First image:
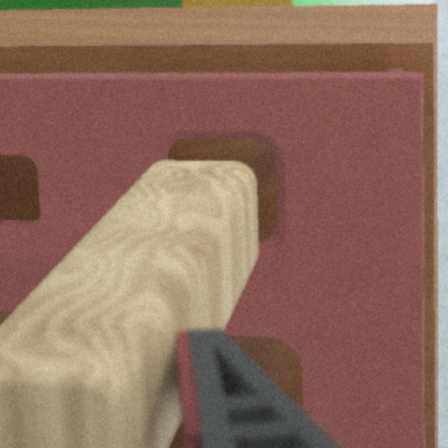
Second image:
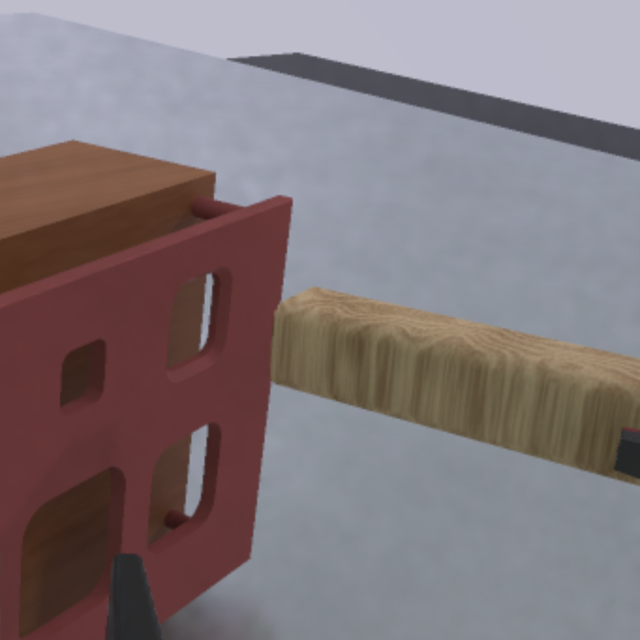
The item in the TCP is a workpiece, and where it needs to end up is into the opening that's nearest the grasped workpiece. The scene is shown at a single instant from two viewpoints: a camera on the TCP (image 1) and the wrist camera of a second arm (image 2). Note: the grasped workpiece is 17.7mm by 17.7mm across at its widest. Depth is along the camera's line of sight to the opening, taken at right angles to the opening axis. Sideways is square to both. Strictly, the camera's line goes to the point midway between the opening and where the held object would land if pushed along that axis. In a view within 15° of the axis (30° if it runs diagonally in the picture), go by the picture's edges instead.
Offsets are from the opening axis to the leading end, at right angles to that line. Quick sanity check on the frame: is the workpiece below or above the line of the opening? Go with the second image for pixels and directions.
Above
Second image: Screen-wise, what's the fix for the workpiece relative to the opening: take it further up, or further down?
Take it further down on the screen.
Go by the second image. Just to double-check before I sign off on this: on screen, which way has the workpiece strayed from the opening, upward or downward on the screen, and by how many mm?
Upward, 4 mm
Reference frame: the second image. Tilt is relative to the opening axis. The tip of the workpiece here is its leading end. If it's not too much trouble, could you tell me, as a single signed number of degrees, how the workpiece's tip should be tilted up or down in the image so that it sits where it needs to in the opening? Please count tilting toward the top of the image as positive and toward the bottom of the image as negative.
+3°
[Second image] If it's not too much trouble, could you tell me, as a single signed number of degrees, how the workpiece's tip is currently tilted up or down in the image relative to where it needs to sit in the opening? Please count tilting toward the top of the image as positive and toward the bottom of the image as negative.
-3°
